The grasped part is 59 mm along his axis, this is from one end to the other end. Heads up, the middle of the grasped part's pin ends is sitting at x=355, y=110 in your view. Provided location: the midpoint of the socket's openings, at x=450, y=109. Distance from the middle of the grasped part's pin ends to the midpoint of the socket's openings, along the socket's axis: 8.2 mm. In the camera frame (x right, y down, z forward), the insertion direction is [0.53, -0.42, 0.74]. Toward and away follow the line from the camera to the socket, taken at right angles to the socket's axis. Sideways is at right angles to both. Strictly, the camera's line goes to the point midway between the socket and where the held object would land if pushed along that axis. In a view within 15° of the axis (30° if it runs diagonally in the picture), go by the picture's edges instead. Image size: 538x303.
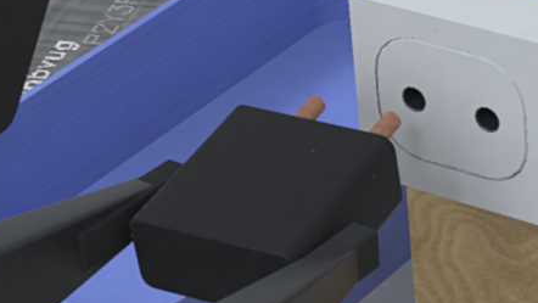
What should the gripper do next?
Swing the grasped part's rear end 7° up in the image, pivoting on its tip. Shift the grasped part 13.2 mm down in the image and 14.6 mm towards the camera. Then guide it straight in.

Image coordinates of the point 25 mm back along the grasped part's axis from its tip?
x=299, y=175

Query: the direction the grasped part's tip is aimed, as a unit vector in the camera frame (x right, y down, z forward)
[0.44, -0.51, 0.73]

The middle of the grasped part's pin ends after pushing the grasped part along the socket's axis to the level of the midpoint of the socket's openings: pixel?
x=376, y=93

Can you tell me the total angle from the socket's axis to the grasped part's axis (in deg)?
7
